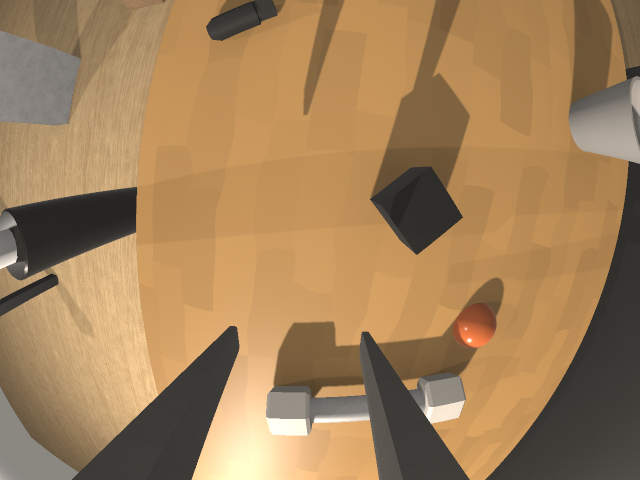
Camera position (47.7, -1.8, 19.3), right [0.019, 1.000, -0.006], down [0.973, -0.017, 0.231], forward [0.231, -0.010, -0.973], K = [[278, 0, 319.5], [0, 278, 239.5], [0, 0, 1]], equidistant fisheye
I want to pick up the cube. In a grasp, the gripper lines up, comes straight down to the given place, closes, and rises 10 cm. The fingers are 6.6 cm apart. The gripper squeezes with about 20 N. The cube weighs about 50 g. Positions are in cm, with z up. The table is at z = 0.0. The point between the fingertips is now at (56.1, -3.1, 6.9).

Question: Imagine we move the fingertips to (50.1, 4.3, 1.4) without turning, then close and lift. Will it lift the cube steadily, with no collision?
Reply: Yes
